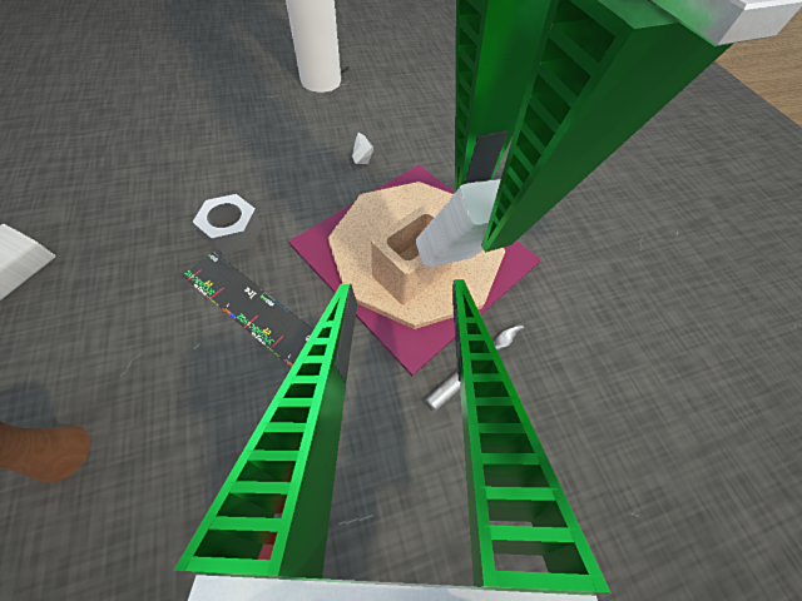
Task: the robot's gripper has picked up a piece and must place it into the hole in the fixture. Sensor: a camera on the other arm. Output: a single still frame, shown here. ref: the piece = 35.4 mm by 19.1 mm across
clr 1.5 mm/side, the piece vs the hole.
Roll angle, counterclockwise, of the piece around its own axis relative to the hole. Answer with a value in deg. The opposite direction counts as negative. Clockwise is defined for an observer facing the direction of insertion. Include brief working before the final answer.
Across its tip, its midline runs from [440, 233] to [451, 263]
Matched to the hole, that would run from [436, 235] to [455, 260]
So it's rolled about 22° clockwise
=> -22
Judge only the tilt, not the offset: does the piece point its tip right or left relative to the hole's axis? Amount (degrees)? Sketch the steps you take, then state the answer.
Tip at [445, 247]
30 mm back along its center line: [470, 225]
If it were straight, that would be at [456, 211]
The difference has a component of 16.8 px right
At about 1.97 px/mm, that's 16.8 / 1.97 = 8.5 mm
Its back end leans asin(8.5 / 30) = 16° that way, so its tip points left
=> 16 degrees left
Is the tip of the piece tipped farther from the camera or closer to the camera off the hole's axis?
Farther
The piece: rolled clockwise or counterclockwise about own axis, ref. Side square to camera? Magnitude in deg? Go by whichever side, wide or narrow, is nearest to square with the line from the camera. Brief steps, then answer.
Across its tip, its midline runs from [440, 233] to [451, 263]
Square to the camera, that would run from [435, 235] to [456, 260]
So it's rolled about 26° clockwise
=> 26 degrees clockwise
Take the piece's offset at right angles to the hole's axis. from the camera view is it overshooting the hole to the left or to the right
to the right
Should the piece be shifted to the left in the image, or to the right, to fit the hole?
It should be shifted to the left.
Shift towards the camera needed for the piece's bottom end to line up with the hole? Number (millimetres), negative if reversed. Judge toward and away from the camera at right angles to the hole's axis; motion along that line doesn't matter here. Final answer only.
-12.3
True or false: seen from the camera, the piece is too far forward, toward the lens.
True
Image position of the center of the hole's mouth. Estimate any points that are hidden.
[417, 236]
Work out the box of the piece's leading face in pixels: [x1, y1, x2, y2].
[414, 228, 476, 269]
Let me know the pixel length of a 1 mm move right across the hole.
1.6
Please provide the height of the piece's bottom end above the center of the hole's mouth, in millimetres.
9.5
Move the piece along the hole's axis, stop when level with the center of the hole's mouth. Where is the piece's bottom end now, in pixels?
[443, 257]
